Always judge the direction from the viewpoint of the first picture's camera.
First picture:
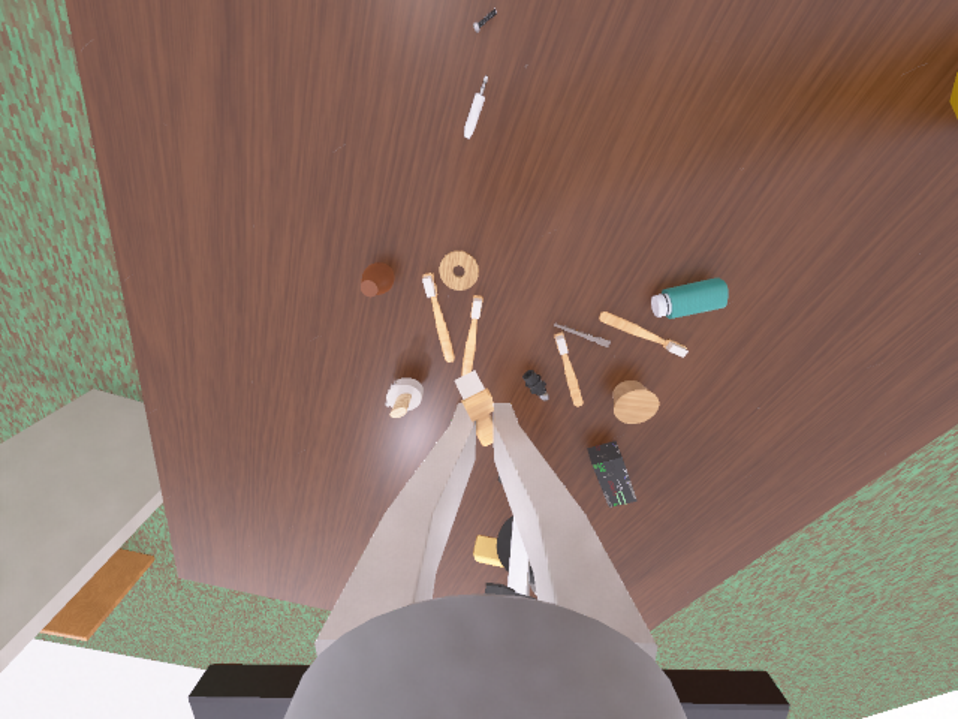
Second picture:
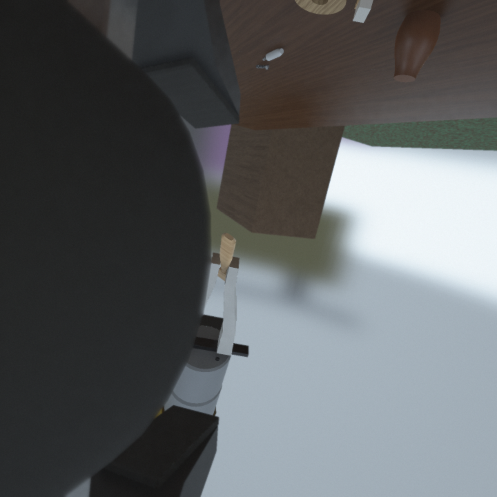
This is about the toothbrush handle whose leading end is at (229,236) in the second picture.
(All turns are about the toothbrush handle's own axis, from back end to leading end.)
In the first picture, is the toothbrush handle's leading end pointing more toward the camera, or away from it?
away
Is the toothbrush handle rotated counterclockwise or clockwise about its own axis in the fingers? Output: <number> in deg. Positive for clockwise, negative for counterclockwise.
-27
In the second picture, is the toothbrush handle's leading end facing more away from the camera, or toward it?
toward
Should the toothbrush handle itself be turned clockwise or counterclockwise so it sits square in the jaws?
clockwise
